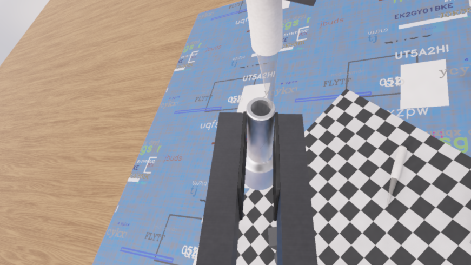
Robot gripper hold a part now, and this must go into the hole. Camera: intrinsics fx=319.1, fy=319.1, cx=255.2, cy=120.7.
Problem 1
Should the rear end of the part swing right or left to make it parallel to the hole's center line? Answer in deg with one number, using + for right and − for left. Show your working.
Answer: Leading end at [271, 107]
30 mm back along its center line: [267, 54]
If it were straight, that would be at [275, 46]
The difference has a component of 7.2 px left
At about 3.27 px/mm, that's 7.2 / 3.27 = 2.2 mm
Its rear end leans asin(2.2 / 30) = 4° that way, so its leading end points right
So: 4

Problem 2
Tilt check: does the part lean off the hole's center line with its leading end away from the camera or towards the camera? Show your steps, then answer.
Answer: Leading end at [271, 107]
30 mm back along its center line: [267, 54]
If it were straight, that would be at [275, 46]
The difference has a component of 7.3 px towards the camera
At about 2.22 px/mm, that's 7.3 / 2.22 = 3.3 mm
Its rear end leans asin(3.3 / 30) = 6° that way, so its leading end points away from the camera
So: Away

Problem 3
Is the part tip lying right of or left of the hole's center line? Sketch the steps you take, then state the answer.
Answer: Leading end at [271, 107], hole at [260, 107]
Gap along the axis ≈ 3.3 mm
Pushed straight in, it lands at [270, 112]
Its miss has a component of 10.1 px right
Scale that way ≈ 2.53 px/mm
Offset = 10.1 / 2.53 = 4.0 mm
So: Right

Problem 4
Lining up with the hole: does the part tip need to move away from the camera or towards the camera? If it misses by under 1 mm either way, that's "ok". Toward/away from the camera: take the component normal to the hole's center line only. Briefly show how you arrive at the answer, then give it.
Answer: Leading end at [271, 107], hole at [260, 107]
Gap along the axis ≈ 3.3 mm
Pushed straight in, it lands at [270, 112]
Its miss has a component of 4.1 px towards the camera
Scale that way ≈ 2.0 px/mm
Offset = 4.1 / 2.0 = 2.0 mm
So: Away

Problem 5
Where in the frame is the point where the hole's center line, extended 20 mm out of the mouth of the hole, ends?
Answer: [261, 72]

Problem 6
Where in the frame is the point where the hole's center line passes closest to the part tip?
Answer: [261, 102]

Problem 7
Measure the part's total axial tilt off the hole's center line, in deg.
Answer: 8°
